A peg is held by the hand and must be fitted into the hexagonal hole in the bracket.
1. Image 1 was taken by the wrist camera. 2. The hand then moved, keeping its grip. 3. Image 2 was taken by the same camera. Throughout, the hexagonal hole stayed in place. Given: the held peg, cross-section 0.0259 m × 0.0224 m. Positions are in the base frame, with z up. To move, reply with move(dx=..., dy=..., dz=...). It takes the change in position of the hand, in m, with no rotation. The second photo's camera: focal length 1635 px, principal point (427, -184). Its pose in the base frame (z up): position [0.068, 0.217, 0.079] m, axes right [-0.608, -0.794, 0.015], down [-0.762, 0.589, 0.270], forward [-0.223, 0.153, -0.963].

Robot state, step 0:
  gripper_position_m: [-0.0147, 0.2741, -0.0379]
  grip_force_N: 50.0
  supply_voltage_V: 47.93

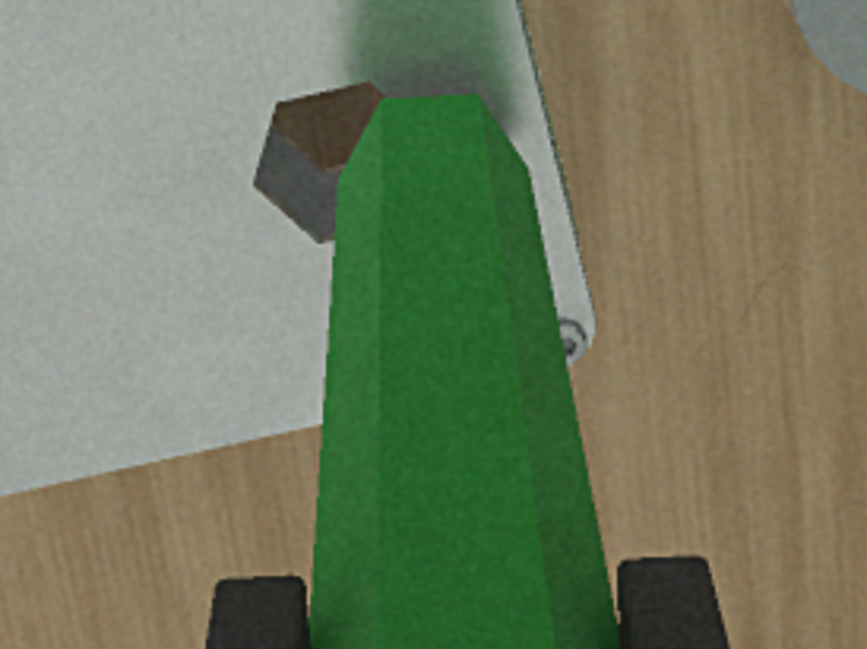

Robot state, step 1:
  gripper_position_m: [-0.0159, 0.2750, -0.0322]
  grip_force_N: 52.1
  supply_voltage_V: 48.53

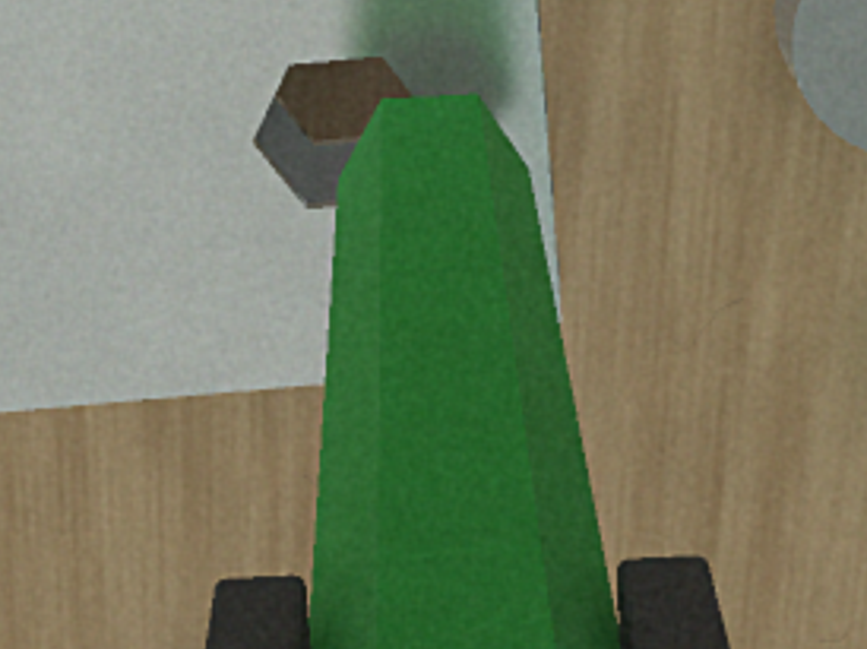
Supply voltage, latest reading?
48.53 V
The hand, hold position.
move(dx=0.0000, dy=0.0000, dz=0.0000)
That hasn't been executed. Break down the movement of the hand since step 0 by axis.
[-0.0012, 0.0009, 0.0057]
